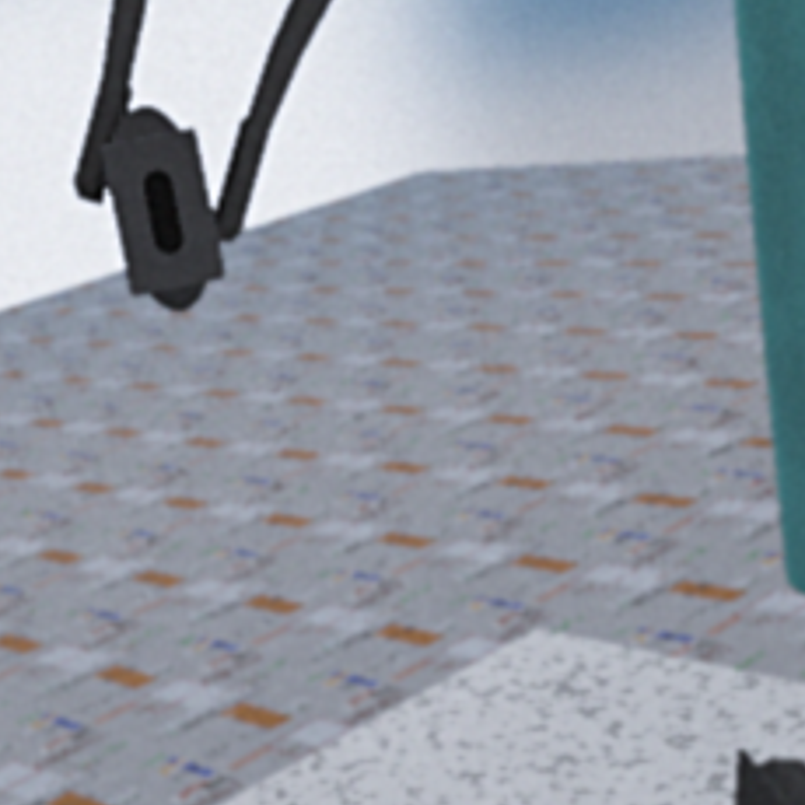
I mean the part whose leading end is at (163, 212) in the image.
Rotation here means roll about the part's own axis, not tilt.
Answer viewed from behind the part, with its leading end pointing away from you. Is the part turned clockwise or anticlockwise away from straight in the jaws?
clockwise

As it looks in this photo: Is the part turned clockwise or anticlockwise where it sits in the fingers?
anticlockwise
